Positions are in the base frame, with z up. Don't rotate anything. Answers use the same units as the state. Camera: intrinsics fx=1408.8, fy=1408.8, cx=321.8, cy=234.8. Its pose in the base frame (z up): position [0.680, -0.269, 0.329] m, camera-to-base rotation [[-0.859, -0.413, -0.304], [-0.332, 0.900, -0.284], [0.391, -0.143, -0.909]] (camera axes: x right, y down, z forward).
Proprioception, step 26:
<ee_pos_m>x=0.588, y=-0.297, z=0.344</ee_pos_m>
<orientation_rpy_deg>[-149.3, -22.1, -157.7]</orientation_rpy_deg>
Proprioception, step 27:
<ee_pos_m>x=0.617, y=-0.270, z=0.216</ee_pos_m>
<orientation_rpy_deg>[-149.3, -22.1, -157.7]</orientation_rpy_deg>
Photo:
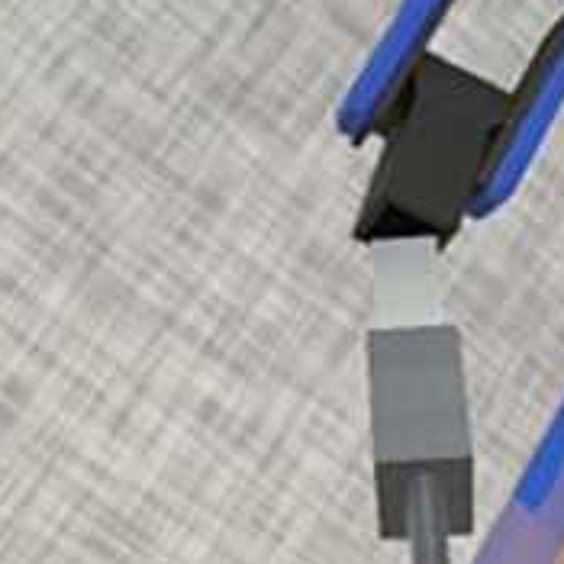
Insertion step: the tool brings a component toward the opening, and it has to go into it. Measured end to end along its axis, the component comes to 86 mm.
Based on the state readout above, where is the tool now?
x=0.617, y=-0.270, z=0.216
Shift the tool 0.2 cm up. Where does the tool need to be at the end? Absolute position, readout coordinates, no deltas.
x=0.617, y=-0.270, z=0.218
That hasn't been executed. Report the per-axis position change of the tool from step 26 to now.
x=0.029, y=0.027, z=-0.128
